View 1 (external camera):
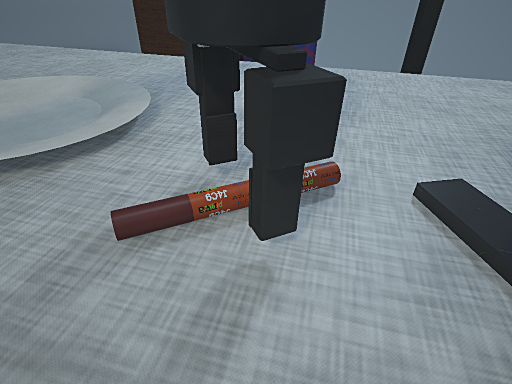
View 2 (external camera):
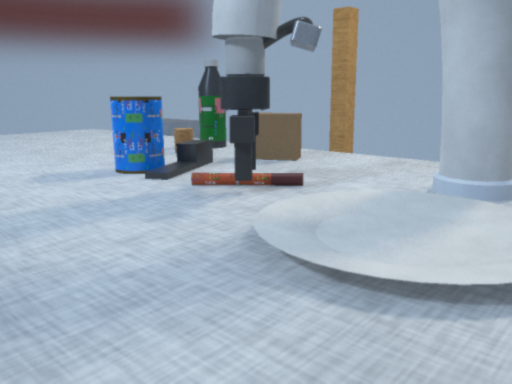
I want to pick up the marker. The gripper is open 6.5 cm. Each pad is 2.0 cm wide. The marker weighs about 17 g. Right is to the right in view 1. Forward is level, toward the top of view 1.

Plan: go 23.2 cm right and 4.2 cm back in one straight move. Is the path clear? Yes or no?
No
